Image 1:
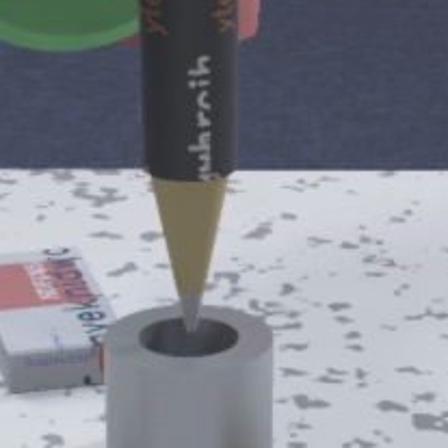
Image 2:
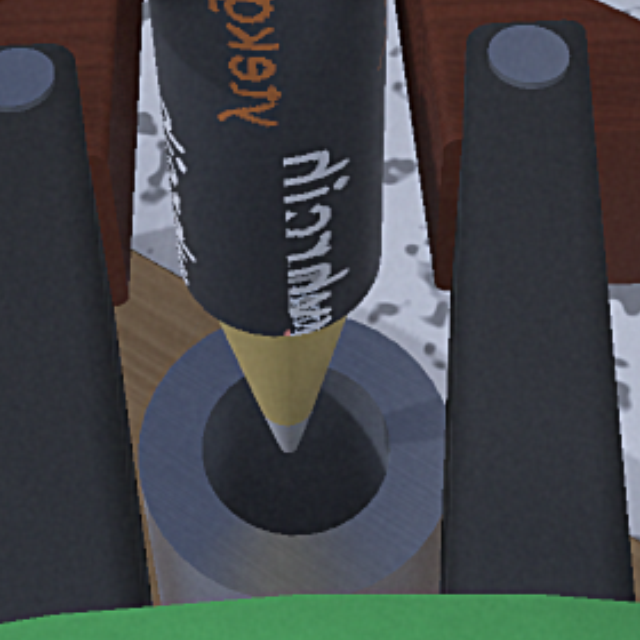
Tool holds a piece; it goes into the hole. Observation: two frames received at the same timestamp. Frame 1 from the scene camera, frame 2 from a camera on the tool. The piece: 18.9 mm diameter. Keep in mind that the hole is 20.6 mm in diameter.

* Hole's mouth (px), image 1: (188, 336)
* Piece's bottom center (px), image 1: (190, 330)
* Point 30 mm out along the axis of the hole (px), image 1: (187, 195)
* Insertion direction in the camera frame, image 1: [0.01, 0.89, 0.46]
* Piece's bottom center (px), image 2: (288, 444)
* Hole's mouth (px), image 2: (295, 444)
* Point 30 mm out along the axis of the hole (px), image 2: (289, 279)
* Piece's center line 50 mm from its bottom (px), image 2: (274, 140)
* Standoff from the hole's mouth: 1.0 mm
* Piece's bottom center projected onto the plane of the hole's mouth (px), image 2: (289, 449)
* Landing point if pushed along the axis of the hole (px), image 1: (191, 335)
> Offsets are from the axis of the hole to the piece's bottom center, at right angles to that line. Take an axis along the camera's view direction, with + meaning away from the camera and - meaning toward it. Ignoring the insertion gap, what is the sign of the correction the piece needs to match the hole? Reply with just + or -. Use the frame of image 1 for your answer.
-
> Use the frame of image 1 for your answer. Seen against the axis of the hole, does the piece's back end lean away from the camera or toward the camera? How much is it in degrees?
0°
